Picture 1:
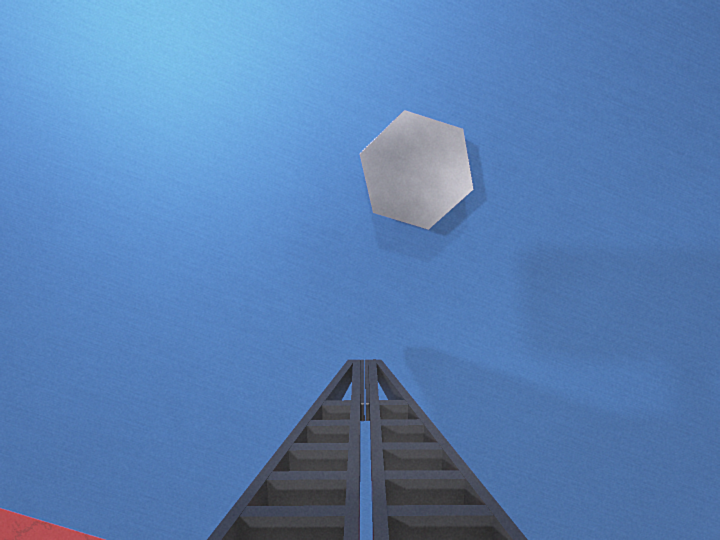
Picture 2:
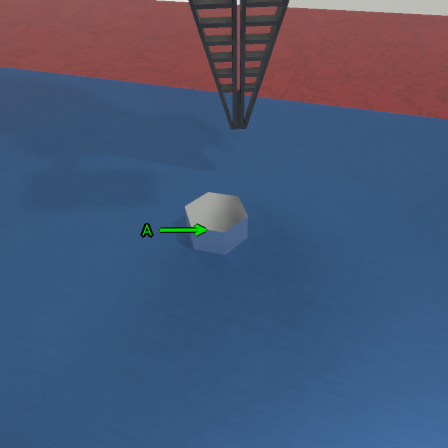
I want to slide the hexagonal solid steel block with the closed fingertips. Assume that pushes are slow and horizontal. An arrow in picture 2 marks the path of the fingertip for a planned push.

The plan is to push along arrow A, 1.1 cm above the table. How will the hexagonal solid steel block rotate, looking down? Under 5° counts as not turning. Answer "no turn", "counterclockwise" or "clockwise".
counterclockwise
